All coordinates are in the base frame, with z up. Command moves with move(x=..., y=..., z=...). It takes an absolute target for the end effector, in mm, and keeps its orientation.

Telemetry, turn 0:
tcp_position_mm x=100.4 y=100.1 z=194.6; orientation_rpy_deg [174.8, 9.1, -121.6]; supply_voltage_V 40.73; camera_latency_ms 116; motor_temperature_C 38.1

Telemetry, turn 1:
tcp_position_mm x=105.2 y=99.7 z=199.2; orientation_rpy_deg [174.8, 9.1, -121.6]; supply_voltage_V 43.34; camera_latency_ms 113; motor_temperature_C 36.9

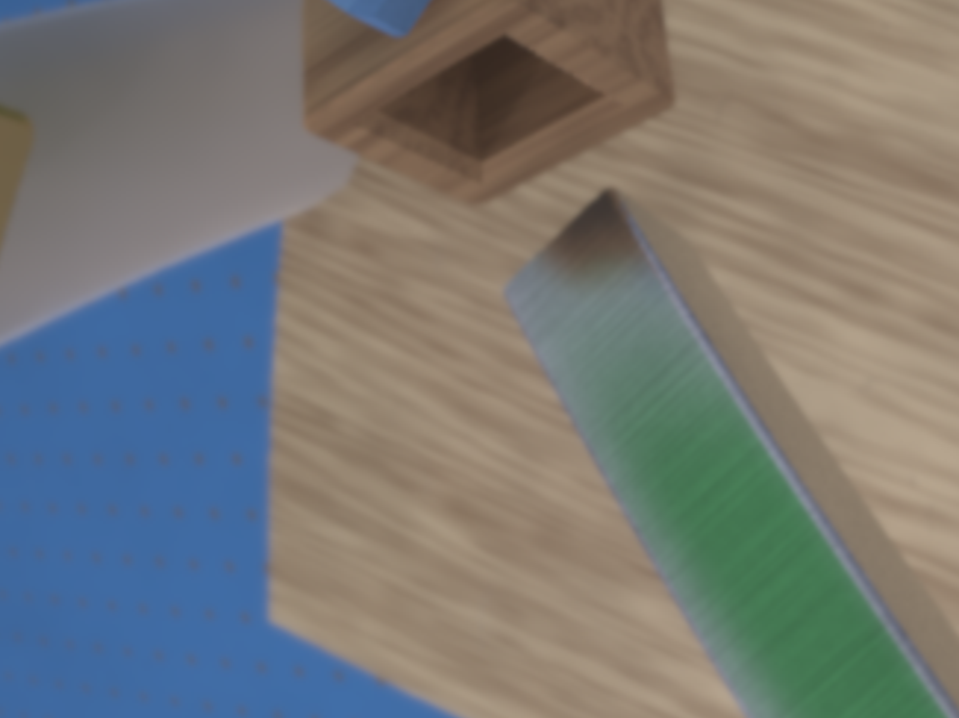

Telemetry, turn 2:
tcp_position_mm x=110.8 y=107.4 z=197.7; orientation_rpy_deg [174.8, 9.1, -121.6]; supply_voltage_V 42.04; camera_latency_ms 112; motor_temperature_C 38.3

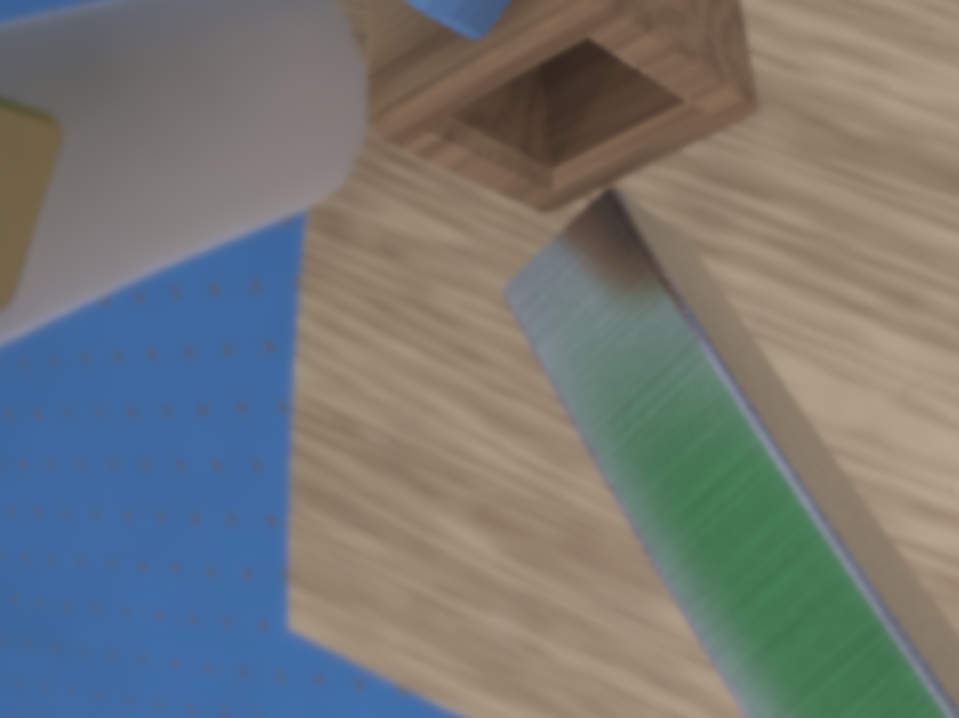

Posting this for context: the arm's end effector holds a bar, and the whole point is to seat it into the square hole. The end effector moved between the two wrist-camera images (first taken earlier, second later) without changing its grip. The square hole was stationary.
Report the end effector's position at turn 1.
x=105.2 y=99.7 z=199.2
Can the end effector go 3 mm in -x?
move(x=107.8, y=107.4, z=197.7)
